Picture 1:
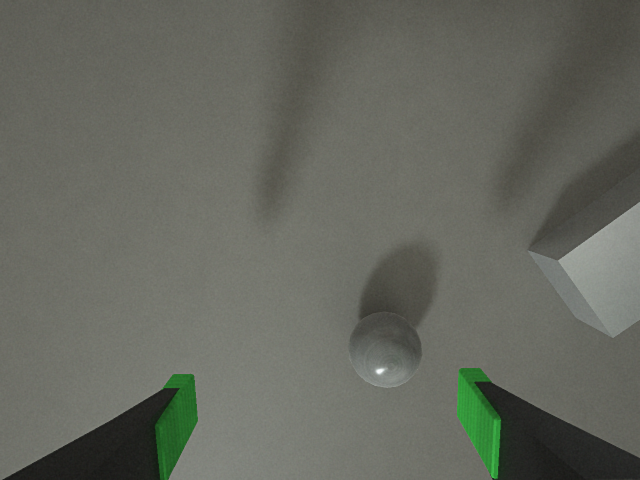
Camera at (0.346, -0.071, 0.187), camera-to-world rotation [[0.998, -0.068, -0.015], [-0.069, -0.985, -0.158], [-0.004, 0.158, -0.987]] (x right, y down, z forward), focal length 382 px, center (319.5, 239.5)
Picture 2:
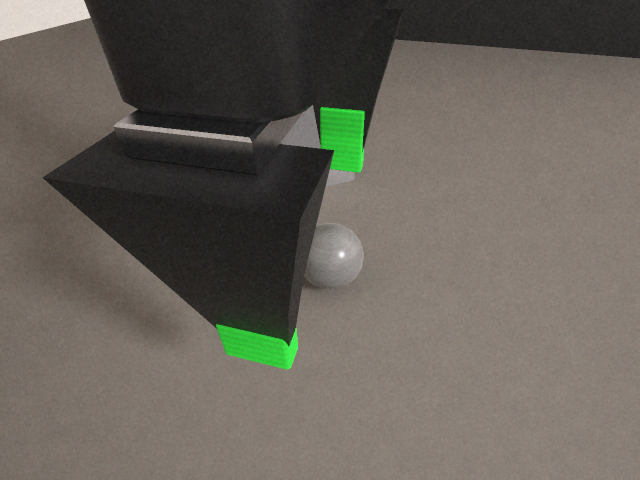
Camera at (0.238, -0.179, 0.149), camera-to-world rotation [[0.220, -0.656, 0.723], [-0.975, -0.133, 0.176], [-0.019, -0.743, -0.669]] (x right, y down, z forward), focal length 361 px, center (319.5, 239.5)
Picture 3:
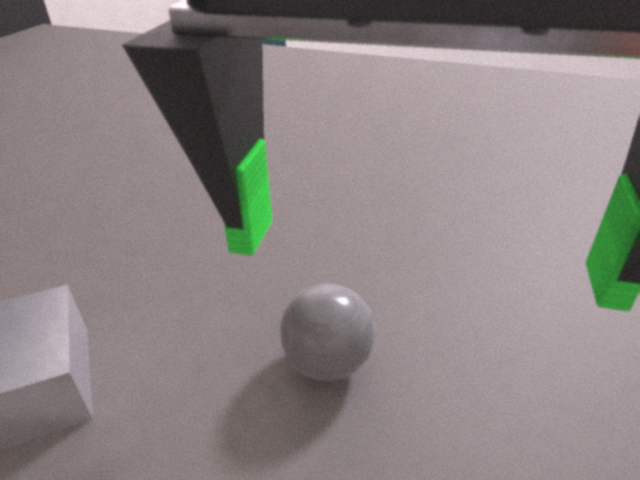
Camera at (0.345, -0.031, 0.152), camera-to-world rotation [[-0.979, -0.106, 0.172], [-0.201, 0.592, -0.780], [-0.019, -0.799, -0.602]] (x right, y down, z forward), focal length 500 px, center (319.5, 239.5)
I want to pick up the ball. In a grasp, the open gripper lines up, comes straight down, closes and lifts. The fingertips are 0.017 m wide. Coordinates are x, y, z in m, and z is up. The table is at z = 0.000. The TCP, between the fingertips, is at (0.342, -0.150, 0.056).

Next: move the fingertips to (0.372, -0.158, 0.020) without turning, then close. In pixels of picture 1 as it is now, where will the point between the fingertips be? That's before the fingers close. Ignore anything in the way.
(391, 363)

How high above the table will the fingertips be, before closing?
0.020 m

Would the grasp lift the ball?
Yes.
